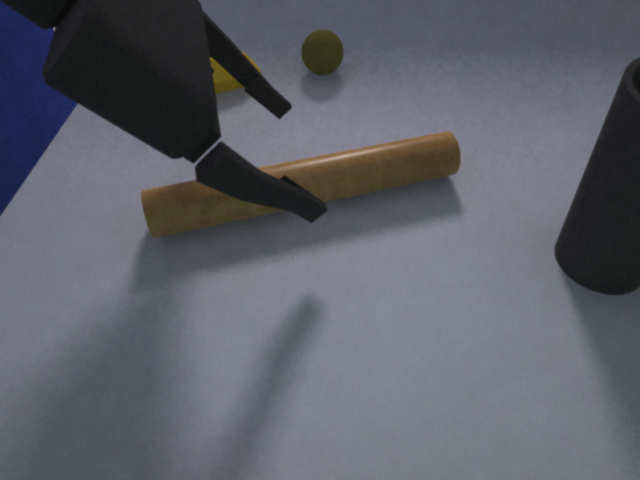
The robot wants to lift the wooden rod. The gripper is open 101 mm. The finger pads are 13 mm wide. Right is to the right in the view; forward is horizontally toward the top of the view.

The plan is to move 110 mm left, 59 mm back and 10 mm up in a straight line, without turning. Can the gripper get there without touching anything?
Yes.
